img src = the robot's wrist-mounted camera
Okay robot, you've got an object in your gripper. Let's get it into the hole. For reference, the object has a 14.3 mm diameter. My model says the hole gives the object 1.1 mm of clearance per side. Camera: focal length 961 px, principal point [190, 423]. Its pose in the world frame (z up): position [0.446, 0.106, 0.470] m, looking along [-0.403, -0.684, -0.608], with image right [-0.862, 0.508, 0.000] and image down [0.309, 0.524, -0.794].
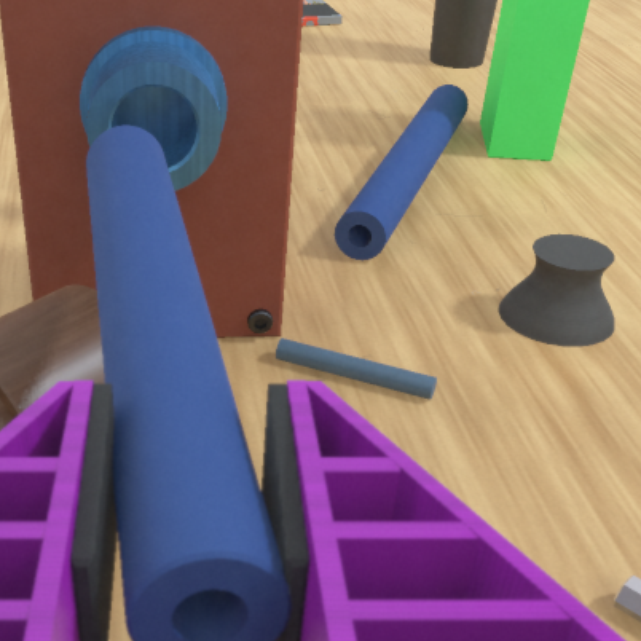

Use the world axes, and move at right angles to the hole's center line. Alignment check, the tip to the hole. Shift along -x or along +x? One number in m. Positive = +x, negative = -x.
-0.0046

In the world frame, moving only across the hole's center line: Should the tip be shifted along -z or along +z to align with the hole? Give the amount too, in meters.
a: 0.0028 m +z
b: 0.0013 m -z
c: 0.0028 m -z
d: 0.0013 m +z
d

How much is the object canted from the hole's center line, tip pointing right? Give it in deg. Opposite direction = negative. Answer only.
-5

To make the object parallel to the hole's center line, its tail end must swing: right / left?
Left

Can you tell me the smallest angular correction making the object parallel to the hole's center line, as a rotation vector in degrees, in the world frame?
[-3, 1, -5]

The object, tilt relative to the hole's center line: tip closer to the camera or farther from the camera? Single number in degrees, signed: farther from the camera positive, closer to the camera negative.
3

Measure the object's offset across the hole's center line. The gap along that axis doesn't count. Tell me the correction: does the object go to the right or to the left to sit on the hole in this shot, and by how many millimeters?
To the right, 5.2 millimeters

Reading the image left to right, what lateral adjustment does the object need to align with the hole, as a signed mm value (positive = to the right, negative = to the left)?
+5.2 mm

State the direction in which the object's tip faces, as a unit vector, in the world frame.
[-0.40, -0.91, -0.05]

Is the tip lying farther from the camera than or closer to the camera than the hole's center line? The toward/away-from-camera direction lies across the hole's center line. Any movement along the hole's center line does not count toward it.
Farther

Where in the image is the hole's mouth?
[154, 130]

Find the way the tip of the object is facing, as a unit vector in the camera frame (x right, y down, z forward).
[-0.12, -0.56, 0.82]

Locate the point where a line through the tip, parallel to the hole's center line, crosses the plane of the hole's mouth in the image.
[127, 137]

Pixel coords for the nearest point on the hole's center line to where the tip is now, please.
[154, 157]

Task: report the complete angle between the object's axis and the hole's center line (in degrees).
6
